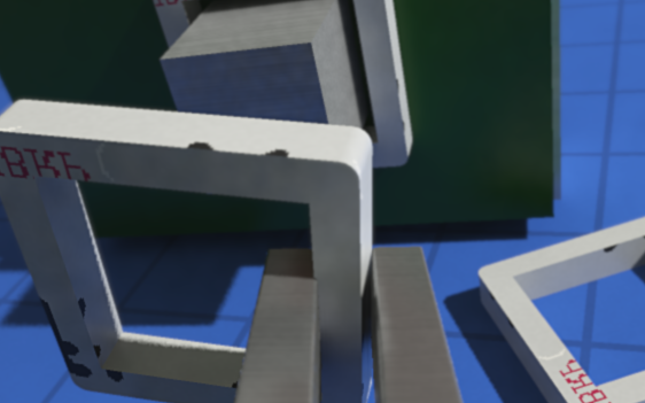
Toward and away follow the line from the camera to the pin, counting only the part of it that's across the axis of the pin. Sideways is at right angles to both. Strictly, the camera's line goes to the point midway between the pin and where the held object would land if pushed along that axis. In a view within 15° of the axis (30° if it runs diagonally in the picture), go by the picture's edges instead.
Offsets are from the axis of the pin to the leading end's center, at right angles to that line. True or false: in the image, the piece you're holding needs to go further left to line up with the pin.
True

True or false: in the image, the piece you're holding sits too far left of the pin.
False

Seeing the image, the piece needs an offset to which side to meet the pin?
The left

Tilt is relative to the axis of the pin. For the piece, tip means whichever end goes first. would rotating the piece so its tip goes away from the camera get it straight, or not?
yes

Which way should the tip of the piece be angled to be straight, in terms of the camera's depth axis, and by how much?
Away from the camera, 1.5°

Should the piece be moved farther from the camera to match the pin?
Yes

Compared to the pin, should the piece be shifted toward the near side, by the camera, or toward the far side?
Toward the far side, 3.0 mm.

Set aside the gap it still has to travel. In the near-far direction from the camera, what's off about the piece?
It's too near the camera.

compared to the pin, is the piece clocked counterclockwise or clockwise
clockwise

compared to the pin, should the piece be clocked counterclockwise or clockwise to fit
counterclockwise

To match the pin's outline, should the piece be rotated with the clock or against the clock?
against
